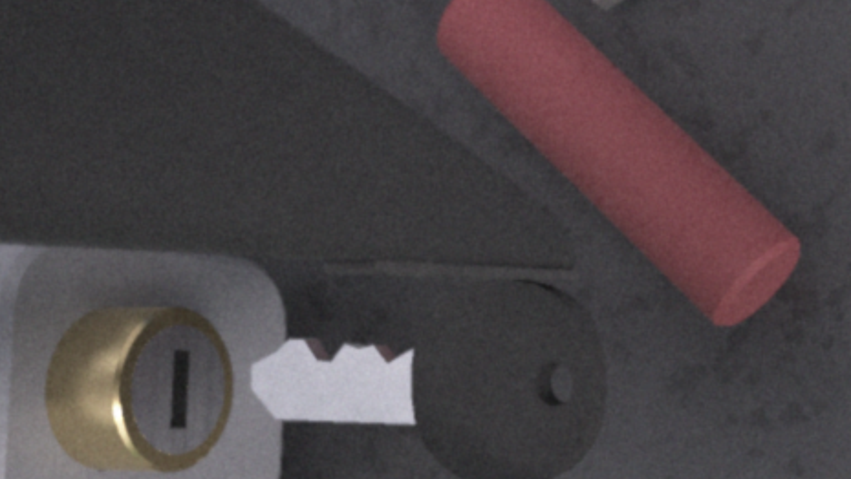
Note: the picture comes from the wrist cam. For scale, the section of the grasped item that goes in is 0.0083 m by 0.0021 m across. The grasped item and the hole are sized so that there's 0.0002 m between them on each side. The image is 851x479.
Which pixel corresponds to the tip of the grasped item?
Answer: (259, 376)
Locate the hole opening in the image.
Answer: (179, 389)
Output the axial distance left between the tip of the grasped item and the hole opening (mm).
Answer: 15.8 mm
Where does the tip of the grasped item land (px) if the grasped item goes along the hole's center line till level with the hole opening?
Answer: (130, 375)
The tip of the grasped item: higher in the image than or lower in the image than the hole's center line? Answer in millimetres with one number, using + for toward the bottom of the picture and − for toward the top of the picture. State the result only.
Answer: -1.5
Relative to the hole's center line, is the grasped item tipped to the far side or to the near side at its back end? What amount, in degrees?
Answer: Near side, 3°
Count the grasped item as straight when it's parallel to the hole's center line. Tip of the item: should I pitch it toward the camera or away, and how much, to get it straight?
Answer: Toward, 3°
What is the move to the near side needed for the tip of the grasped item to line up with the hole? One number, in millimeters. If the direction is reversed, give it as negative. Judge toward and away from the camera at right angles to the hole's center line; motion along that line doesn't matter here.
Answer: -7.3
